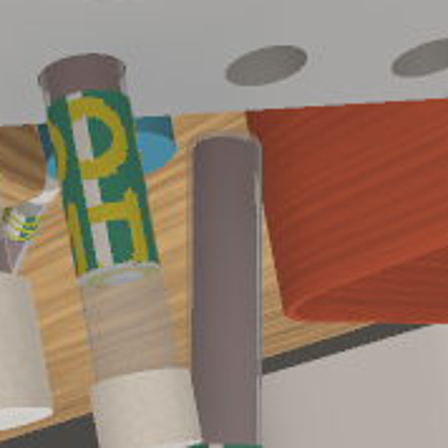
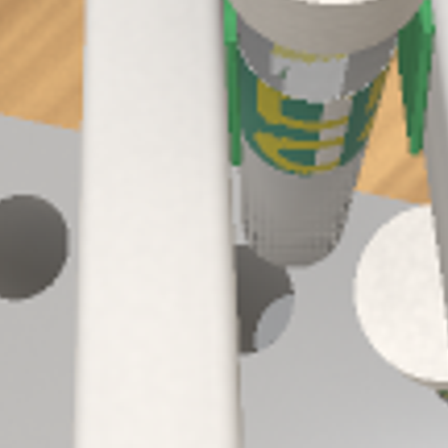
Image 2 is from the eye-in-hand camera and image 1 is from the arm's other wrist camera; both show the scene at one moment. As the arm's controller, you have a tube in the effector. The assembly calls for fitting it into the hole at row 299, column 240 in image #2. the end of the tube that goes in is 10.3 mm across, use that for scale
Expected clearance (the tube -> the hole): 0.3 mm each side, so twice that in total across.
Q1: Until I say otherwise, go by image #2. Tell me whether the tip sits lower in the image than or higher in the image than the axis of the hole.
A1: Higher
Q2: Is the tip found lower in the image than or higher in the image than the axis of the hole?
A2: Higher
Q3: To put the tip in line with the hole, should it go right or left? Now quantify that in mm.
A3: Left, 6 mm
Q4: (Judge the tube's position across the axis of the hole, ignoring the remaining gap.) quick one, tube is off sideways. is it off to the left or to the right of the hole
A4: to the right
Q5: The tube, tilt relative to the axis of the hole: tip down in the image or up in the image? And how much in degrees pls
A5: Down, 1 degree
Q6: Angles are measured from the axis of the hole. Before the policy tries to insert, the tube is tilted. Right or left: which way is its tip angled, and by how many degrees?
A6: Left, 11 degrees
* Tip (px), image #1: [223, 141]
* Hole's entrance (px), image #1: [266, 66]
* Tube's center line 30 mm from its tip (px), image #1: [223, 361]
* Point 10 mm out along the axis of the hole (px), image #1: [280, 141]
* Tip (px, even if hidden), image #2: [292, 217]
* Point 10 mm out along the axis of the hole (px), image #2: [220, 285]
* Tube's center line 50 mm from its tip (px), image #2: [310, 75]
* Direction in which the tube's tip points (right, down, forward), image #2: [-0.01, 0.38, 0.92]
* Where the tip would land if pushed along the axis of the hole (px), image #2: [302, 228]
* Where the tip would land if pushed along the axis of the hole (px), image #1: [215, 97]
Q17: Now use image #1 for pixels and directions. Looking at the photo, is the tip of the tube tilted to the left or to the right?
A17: To the right.
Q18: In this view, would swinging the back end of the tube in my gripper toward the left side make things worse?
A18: Yes
